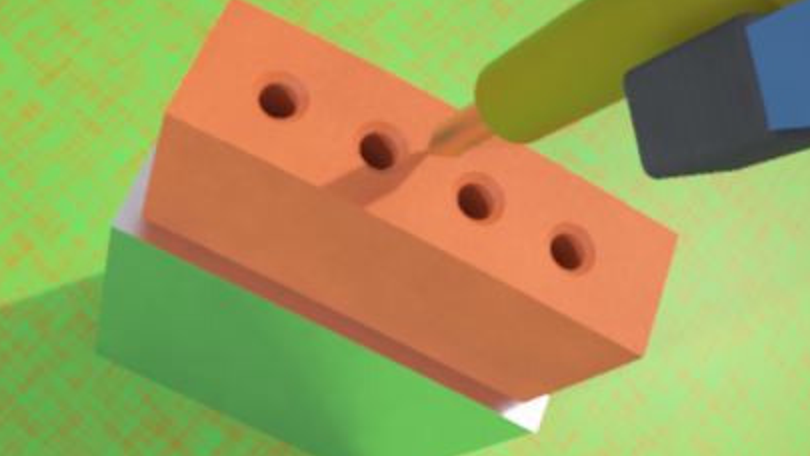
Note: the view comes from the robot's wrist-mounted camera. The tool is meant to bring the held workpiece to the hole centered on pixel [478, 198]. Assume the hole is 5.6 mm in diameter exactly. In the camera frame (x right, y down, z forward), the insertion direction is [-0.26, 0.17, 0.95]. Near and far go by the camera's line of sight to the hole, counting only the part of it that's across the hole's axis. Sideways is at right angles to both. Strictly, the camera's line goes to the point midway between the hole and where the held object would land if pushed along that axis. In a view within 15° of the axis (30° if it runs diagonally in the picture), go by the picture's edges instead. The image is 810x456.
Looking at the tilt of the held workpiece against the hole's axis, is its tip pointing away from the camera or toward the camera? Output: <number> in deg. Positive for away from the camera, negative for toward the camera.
6

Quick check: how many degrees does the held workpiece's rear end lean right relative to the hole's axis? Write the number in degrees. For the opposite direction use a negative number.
8

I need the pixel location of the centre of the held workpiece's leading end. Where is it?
x=427, y=152

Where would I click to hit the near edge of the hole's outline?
x=467, y=211

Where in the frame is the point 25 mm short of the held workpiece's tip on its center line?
x=510, y=103

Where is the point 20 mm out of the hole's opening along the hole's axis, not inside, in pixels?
x=543, y=140

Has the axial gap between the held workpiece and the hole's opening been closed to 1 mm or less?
Yes

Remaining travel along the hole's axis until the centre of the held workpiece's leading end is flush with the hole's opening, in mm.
0.2 mm

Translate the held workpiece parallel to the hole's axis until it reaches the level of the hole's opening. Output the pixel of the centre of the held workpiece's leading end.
x=426, y=152

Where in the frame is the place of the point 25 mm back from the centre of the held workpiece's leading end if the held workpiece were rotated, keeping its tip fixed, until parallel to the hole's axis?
x=501, y=67
